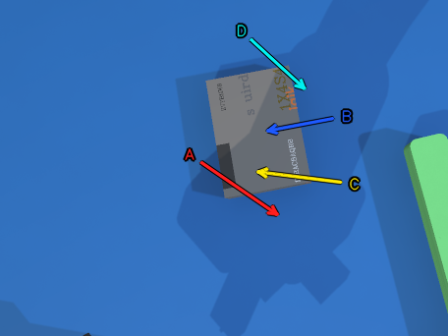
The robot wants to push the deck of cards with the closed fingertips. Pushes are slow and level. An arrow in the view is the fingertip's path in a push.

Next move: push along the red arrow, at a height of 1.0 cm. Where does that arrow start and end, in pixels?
From (201, 162) to (276, 214)

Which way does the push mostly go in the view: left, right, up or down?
right

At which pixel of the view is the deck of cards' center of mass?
(258, 132)

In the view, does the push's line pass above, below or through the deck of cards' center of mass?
Below it

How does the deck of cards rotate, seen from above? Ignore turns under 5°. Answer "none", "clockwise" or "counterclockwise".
counterclockwise
